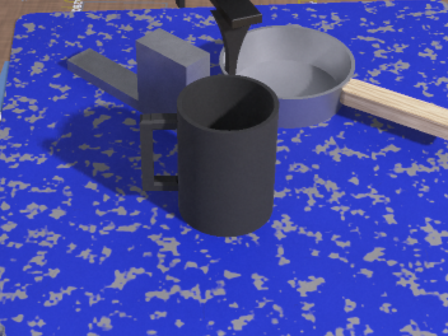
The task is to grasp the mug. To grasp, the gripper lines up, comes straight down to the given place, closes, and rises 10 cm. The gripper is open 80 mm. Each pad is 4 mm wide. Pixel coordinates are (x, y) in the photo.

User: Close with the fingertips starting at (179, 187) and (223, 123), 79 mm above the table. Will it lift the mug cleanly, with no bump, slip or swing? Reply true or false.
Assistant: true
